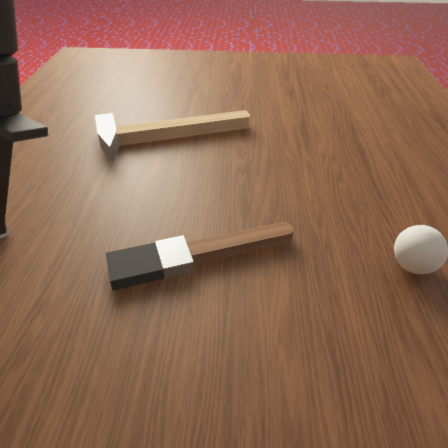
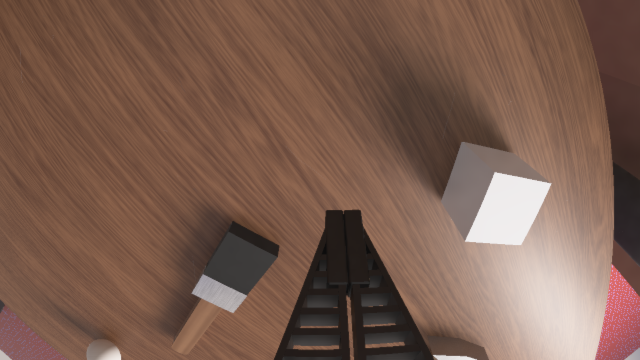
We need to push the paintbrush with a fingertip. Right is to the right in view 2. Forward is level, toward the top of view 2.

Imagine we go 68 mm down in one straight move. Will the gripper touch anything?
Yes
